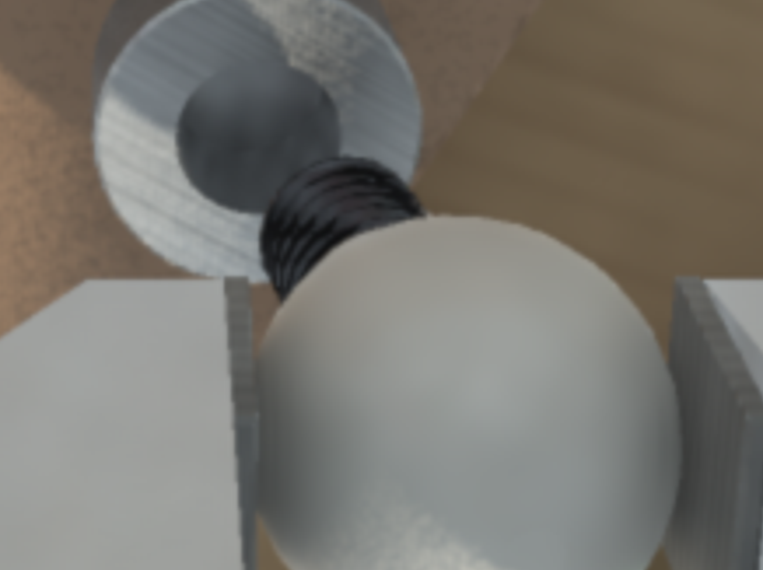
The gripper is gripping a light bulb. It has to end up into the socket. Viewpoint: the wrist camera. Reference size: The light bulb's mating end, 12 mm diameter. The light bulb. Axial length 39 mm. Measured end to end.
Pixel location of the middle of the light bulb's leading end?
(338, 231)
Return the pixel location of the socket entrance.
(258, 138)
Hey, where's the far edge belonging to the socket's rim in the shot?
(276, 212)
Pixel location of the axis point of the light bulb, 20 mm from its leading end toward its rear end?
(424, 374)
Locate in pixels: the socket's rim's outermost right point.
(340, 119)
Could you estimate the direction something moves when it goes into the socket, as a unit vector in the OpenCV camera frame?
[-0.04, -0.32, 0.95]
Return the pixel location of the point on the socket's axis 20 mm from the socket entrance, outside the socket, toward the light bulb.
(283, 261)
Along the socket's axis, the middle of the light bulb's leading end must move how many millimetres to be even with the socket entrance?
10.9 mm
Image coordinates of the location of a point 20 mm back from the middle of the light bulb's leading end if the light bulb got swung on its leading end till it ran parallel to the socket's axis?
(377, 377)
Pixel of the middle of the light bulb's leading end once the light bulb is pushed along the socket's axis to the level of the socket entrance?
(321, 166)
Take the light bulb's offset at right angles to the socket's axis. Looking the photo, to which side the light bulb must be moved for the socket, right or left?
Left
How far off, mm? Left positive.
-4.0 mm
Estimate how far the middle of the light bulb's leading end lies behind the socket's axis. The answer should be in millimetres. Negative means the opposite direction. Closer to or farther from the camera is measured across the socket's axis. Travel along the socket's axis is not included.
3.4
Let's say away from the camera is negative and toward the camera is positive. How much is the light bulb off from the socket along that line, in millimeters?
-3.4 mm
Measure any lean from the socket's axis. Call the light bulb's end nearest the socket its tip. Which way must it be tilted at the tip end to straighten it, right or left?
right
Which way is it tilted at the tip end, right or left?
left
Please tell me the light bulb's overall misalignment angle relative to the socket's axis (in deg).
8
